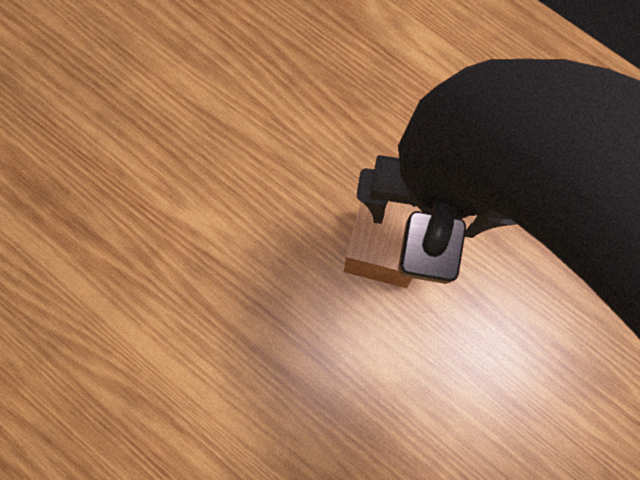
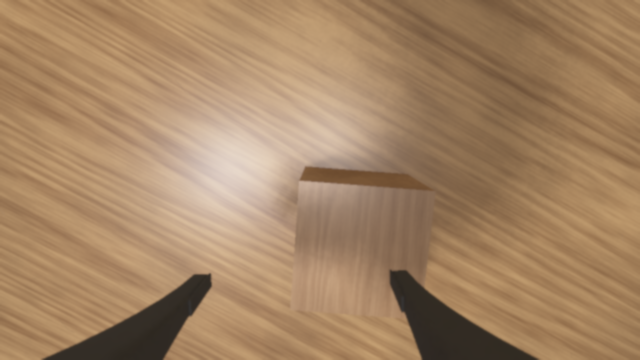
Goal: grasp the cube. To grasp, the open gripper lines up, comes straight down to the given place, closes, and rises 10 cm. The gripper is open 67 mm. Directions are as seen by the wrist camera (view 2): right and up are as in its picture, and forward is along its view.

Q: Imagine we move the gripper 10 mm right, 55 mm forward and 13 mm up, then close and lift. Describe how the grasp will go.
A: A finger hits the cube on the way in.

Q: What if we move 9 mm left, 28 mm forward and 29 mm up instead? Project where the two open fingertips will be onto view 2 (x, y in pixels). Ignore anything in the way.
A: [207, 198] and [357, 195]

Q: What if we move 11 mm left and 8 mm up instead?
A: [183, 257] and [360, 253]

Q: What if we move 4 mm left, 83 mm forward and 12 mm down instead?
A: [243, 264] and [358, 261]

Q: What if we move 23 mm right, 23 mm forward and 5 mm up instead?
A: [277, 253] and [432, 250]

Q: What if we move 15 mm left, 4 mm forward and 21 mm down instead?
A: [175, 329] and [347, 326]

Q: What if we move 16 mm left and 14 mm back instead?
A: [155, 289] and [350, 286]
